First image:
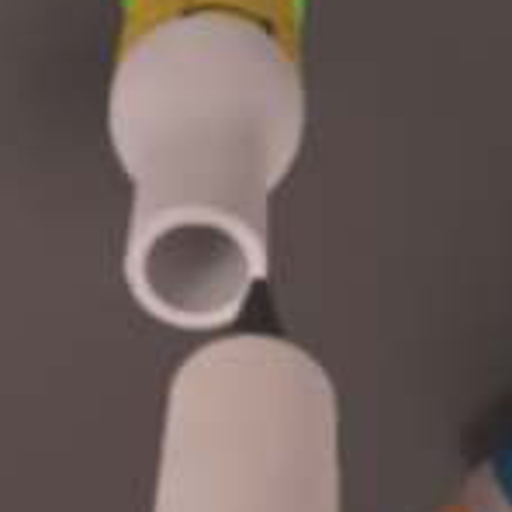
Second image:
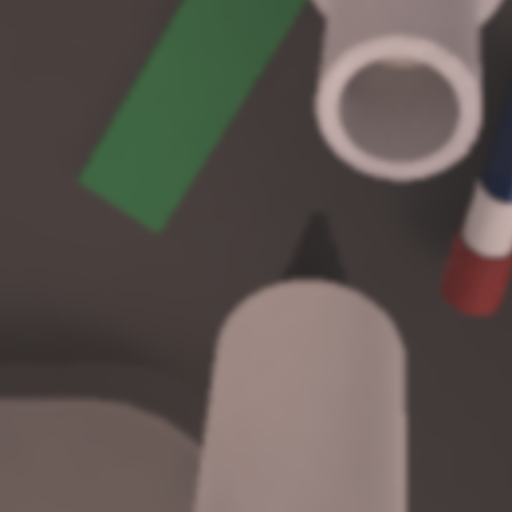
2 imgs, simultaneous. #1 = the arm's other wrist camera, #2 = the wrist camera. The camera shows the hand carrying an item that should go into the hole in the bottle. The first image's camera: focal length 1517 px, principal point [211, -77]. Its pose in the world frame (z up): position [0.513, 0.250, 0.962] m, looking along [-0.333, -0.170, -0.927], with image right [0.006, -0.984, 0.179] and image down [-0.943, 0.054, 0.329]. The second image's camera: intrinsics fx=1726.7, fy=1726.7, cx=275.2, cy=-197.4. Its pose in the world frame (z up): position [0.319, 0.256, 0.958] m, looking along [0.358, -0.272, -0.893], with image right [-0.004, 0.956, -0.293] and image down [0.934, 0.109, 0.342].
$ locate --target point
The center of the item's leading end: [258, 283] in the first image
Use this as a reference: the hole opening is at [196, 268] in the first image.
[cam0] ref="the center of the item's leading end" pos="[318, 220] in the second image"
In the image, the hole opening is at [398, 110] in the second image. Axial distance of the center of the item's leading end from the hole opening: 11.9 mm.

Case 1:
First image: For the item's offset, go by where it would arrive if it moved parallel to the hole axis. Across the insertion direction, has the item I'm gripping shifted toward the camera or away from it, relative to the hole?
It has shifted toward the camera.

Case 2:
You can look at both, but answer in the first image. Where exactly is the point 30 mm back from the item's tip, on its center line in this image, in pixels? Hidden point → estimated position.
[249, 464]

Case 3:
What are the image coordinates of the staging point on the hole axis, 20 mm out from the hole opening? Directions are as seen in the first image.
[189, 369]

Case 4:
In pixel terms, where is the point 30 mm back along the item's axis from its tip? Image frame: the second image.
[306, 427]

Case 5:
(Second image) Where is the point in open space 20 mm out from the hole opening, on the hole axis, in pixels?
[393, 223]

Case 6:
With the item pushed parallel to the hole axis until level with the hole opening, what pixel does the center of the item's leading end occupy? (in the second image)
[326, 154]

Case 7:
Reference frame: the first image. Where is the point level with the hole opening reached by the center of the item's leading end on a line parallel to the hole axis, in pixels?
[258, 228]

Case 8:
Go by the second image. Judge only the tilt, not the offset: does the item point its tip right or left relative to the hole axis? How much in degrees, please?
Left, 2°

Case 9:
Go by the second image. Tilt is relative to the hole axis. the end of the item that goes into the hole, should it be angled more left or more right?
right
